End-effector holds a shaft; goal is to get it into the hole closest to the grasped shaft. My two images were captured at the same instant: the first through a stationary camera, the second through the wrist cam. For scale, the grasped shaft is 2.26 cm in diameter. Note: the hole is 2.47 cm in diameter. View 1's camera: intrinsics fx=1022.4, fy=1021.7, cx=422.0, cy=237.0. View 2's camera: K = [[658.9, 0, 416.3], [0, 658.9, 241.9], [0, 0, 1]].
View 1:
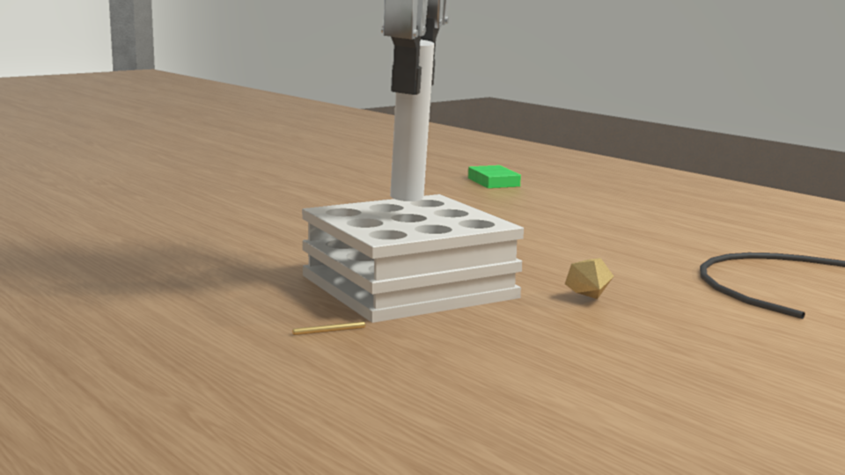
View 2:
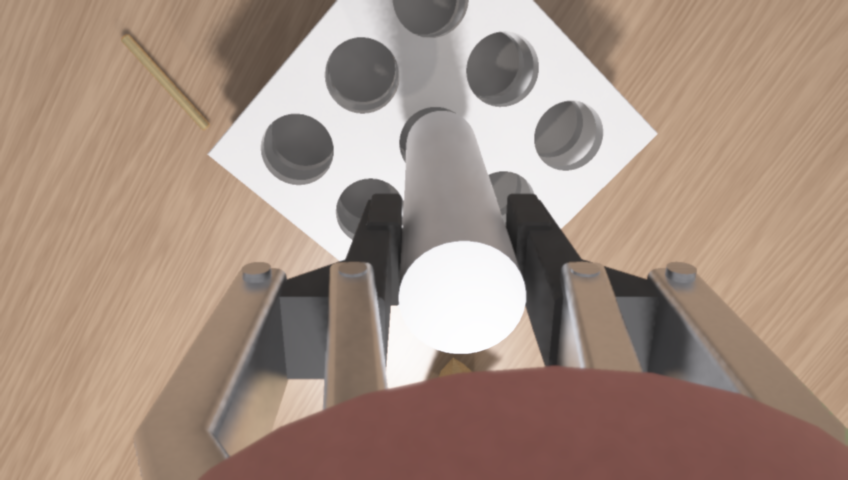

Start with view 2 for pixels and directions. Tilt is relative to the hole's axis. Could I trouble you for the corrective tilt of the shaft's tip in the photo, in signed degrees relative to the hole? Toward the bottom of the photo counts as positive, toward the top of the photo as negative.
+4.1°
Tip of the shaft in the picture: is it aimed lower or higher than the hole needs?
higher
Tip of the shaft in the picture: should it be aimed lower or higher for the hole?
lower
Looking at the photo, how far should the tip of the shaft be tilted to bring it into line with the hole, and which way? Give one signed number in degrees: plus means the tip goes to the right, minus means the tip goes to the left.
-4.4°
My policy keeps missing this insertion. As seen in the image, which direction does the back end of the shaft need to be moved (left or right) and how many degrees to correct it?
Right, 4.4 degrees
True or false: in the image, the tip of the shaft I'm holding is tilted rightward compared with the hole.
True
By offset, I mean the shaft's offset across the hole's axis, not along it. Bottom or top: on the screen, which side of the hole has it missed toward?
top
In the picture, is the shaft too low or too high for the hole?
It's too high in the picture.
